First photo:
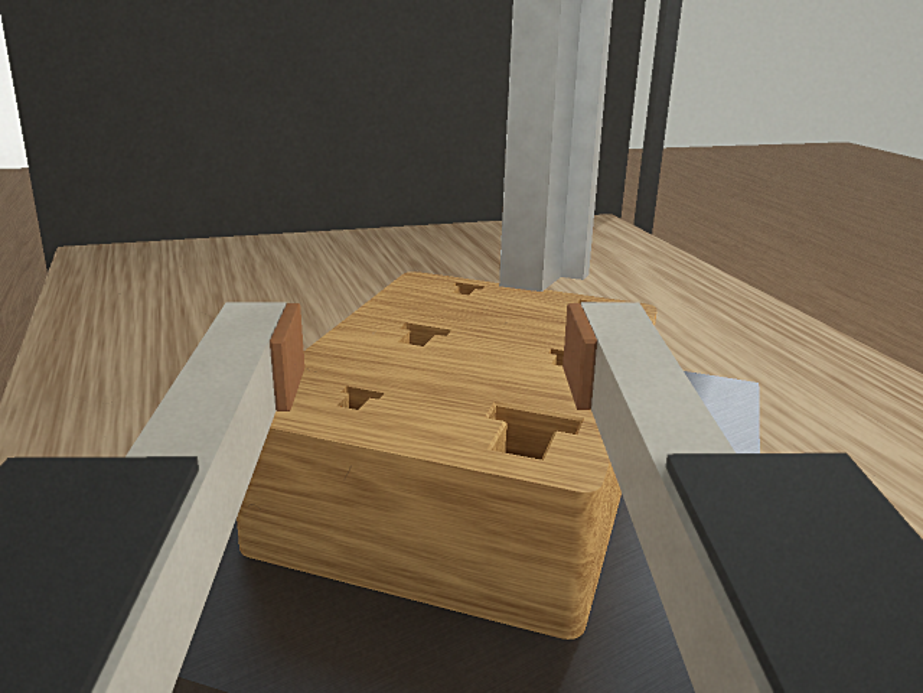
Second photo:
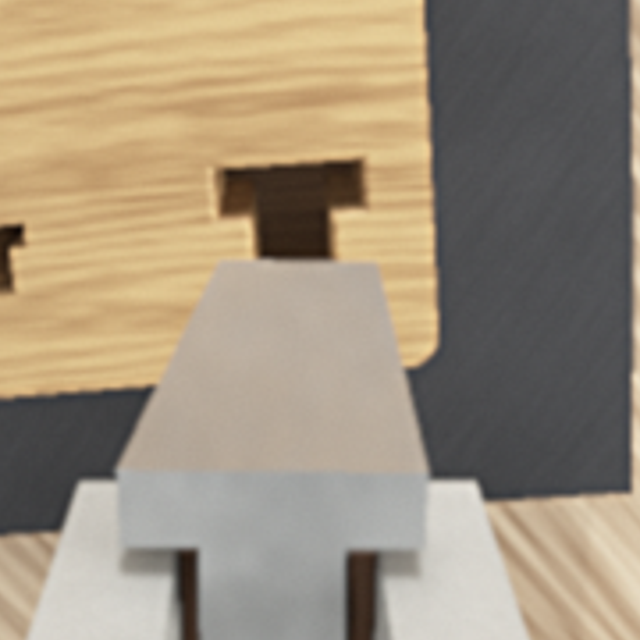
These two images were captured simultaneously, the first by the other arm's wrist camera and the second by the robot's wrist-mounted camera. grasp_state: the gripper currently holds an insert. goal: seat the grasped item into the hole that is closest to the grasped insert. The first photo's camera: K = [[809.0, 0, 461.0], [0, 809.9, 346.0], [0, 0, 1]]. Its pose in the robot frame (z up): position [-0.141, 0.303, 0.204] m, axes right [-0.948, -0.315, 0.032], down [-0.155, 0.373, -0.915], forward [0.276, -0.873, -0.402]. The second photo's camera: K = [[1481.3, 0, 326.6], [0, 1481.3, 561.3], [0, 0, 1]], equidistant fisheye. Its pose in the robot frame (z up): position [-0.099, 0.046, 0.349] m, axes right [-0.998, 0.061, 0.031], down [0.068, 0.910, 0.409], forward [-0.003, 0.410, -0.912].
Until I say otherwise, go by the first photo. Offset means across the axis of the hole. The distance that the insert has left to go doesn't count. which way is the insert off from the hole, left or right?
left
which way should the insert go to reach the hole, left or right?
right
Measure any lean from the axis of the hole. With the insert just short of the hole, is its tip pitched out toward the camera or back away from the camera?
Out toward the camera
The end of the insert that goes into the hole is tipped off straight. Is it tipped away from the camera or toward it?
toward
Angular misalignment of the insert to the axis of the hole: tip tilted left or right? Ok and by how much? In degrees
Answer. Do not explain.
0°
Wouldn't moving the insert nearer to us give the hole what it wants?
No
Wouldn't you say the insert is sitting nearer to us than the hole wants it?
Yes
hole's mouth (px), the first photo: x=527, y=430
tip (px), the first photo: x=534, y=279
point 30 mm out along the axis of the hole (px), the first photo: x=534, y=336
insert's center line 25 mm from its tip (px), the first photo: x=540, y=182
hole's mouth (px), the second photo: x=292, y=236
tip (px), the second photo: x=297, y=337
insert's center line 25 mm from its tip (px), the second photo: x=294, y=373
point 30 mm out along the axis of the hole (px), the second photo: x=293, y=274
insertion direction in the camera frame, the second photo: [-0.03, -0.41, 0.91]
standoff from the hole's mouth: 48 mm
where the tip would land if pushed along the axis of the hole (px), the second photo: x=294, y=266
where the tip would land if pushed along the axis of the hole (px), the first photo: x=522, y=439
